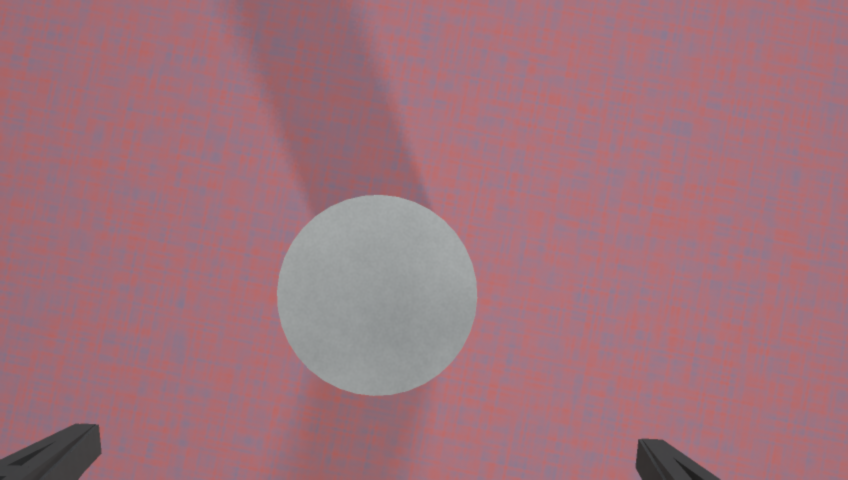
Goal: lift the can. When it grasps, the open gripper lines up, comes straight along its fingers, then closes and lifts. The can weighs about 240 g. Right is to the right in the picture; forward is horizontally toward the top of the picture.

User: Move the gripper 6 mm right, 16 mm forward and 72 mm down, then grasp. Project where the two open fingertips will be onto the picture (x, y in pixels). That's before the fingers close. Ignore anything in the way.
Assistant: (246, 318) and (576, 327)

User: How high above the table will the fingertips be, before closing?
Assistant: 113 mm

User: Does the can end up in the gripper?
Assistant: Yes.
